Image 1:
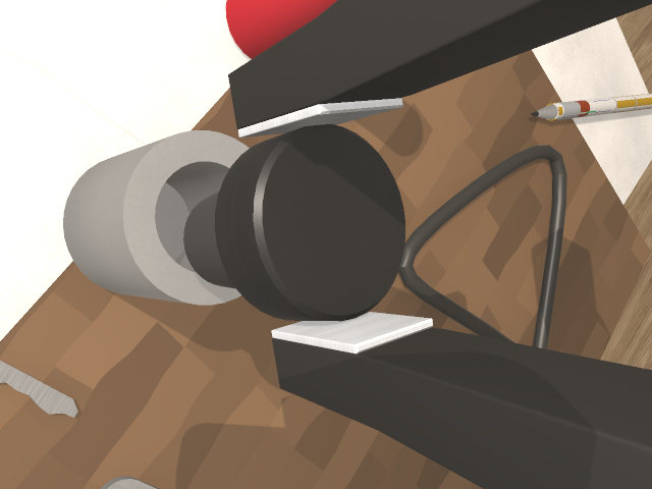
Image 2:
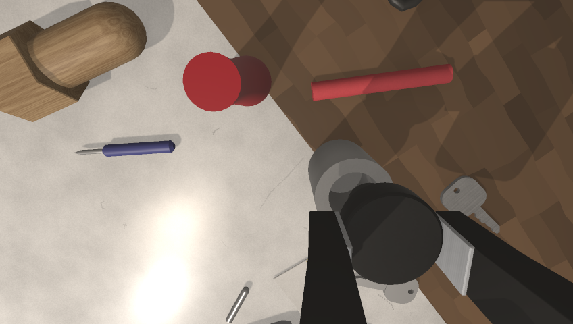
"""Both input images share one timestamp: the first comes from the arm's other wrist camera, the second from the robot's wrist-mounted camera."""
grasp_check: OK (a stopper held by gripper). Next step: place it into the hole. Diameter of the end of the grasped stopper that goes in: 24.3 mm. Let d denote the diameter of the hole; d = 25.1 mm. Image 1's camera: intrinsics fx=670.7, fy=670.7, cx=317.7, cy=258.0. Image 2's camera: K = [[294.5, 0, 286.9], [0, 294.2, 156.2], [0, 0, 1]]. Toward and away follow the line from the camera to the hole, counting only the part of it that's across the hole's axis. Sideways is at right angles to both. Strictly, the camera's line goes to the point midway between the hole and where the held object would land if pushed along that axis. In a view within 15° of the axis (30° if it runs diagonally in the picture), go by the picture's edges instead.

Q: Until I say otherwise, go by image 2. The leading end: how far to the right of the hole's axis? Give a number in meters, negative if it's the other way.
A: 0.0041
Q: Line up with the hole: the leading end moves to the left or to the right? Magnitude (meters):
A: 0.0041 m left
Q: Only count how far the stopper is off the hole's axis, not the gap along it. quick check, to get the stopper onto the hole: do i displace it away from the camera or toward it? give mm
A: toward the camera, 3.1 mm
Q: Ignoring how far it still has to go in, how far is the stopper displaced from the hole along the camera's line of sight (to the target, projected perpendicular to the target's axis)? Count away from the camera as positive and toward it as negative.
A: +3.1 mm
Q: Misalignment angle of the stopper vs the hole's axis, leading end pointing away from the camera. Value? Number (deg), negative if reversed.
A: 5
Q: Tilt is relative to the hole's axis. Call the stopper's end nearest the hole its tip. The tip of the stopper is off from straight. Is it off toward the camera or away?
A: away
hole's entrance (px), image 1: [208, 217]
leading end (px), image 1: [225, 240]
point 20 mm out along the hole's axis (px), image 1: [254, 213]
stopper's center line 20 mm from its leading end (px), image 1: [279, 231]
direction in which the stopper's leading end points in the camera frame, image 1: [-0.62, 0.06, 0.78]
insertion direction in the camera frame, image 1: [-0.58, 0.00, 0.82]
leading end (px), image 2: [368, 203]
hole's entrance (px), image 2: [354, 196]
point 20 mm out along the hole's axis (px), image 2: [364, 215]
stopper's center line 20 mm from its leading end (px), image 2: [379, 220]
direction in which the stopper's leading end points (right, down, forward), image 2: [0.06, -0.18, 0.98]
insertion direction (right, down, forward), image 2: [0.00, -0.25, 0.97]
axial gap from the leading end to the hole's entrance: 0.0068 m
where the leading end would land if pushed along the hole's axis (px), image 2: [364, 197]
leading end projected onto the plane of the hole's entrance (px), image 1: [211, 240]
